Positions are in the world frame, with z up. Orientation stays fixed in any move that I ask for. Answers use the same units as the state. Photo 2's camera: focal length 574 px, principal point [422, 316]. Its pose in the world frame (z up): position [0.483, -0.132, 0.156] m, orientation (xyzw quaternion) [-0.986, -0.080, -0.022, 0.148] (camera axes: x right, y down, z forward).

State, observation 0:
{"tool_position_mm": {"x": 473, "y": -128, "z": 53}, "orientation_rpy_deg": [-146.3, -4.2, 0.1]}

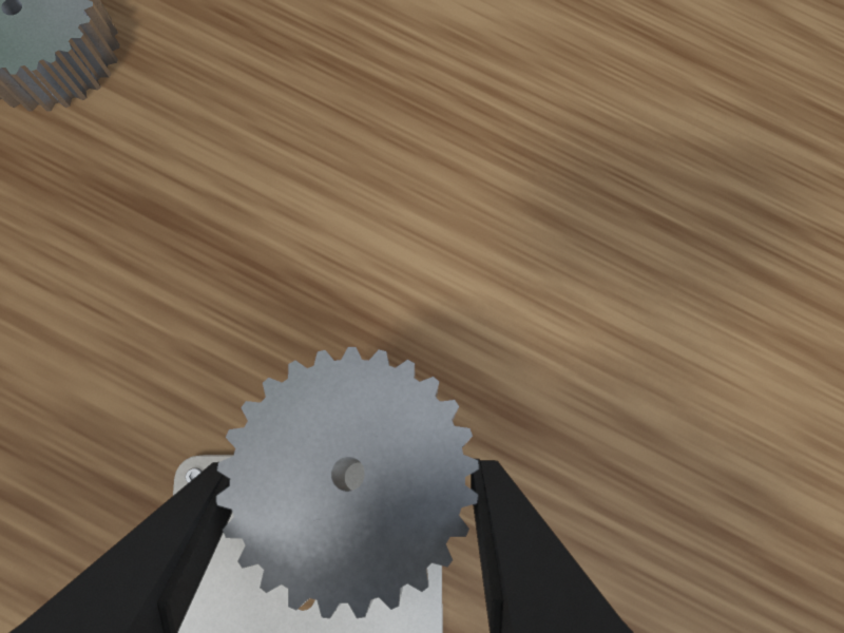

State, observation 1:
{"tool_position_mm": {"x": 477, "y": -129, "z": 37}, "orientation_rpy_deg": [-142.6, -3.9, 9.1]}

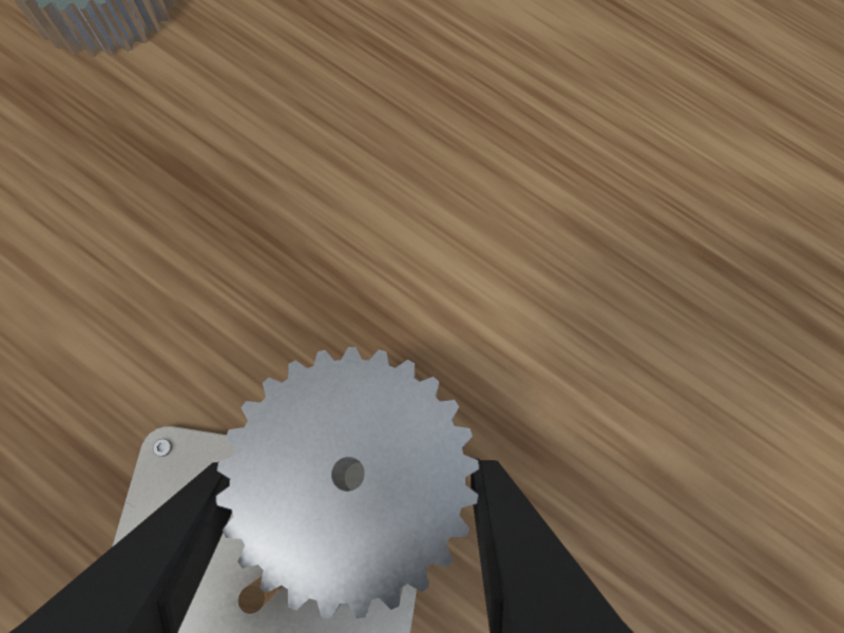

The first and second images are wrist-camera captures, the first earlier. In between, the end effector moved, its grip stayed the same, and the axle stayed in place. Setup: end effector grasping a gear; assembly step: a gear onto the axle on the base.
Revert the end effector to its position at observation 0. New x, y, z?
{"x": 473, "y": -128, "z": 53}

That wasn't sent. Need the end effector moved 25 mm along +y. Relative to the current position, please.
{"x": 0, "y": 25, "z": 0}

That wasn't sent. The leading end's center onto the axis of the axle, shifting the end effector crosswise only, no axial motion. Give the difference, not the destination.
{"x": -17, "y": -26, "z": 0}
